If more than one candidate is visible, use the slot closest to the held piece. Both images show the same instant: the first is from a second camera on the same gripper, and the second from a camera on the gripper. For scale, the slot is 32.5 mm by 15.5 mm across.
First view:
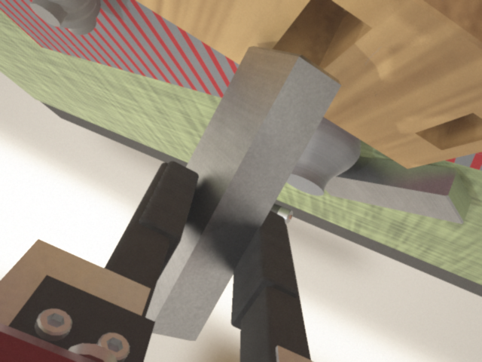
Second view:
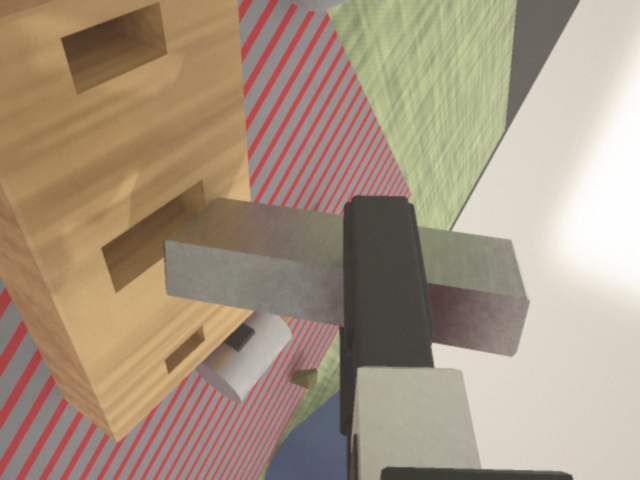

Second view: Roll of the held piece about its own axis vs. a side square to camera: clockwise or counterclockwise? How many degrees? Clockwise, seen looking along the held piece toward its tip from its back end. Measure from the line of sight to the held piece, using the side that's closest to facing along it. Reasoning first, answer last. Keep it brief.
Across its tip, its midline runs from (190, 219) to (191, 263)
Square to the camera, that would run from (195, 217) to (187, 265)
So it's rolled about 26° counterclockwise
Answer: 26° counterclockwise
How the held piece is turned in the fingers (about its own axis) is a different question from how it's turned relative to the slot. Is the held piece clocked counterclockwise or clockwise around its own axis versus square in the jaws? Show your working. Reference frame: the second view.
Across its tip, its midline runs from (190, 219) to (191, 263)
Square in the fingers, that would run from (187, 223) to (194, 259)
So it's rolled about 18° clockwise
Answer: Clockwise
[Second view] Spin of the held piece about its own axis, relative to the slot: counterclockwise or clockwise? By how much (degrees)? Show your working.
Across its tip, its midline runs from (190, 219) to (191, 263)
Matched to the slot, that would run from (187, 223) to (194, 259)
So it's rolled about 19° clockwise
Answer: 19° clockwise
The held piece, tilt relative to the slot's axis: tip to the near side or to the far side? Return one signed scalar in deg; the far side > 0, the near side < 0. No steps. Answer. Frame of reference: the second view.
-11
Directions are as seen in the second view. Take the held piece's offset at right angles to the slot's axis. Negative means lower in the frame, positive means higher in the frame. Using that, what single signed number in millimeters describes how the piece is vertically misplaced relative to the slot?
+2.2 mm
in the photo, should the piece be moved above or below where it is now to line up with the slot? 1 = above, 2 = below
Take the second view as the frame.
2
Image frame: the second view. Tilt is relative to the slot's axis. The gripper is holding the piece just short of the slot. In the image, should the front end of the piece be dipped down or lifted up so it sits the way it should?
up
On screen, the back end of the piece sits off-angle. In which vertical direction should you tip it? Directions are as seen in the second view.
Down
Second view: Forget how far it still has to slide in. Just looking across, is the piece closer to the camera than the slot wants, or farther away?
farther away
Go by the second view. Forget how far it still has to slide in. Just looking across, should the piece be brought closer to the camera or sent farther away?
closer
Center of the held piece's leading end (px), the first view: (292, 61)
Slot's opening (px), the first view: (314, 41)
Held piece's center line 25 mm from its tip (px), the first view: (248, 142)
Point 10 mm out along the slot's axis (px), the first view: (299, 71)
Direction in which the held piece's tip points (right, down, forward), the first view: [0.48, -0.87, -0.15]
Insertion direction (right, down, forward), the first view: [0.44, -0.87, 0.23]
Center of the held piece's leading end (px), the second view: (191, 241)
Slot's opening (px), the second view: (160, 234)
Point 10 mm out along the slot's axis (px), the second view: (189, 250)
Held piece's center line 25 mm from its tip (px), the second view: (285, 256)
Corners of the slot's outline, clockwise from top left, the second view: (100, 247), (202, 179), (208, 223), (115, 293)
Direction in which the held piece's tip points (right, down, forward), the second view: [-0.98, -0.15, 0.16]
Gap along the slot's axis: 6.1 mm
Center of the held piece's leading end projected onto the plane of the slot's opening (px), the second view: (174, 232)
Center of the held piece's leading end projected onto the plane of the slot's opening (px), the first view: (301, 43)
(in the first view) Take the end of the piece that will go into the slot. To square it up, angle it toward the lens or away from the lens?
Away from the lens
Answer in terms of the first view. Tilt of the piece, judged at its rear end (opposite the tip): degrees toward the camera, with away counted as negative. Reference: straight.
-22°
